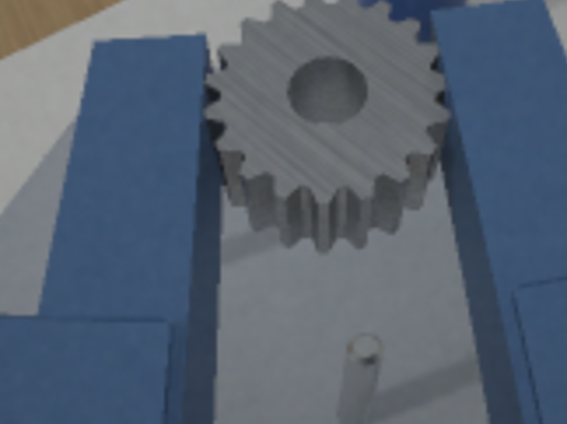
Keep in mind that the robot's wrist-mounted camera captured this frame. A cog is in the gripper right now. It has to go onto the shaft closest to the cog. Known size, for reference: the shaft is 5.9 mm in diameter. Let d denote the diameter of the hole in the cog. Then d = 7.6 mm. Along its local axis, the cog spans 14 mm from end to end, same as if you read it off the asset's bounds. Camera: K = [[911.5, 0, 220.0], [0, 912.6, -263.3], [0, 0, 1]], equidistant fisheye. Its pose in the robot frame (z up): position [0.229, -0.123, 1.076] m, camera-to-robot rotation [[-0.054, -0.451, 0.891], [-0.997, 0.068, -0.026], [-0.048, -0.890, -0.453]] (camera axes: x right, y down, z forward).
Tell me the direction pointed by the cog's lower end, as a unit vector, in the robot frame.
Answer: [0.20, -0.06, -0.98]
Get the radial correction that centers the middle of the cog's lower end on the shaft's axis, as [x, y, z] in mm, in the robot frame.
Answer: [1.0, -8.0, 0.0]
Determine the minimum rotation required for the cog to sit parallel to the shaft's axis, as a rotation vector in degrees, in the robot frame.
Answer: [3, 11, 0]
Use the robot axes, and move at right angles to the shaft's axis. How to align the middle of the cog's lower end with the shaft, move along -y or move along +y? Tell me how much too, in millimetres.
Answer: -y, 8 mm
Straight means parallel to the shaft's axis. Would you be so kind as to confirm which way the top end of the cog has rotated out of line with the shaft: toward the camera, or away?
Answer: Toward
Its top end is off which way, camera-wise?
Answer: Toward the camera.
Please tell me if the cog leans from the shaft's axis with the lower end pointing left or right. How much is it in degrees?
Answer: 0 degrees
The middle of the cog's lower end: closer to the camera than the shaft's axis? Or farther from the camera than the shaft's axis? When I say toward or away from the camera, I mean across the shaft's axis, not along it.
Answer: closer
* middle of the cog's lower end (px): (327, 152)
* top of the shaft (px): (365, 346)
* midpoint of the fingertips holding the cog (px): (323, 76)
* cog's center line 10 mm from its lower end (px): (327, 110)
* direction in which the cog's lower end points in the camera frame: [0.09, 0.78, 0.62]
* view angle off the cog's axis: 25 degrees
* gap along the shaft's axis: 55 mm
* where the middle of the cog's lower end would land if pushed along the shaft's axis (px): (314, 358)
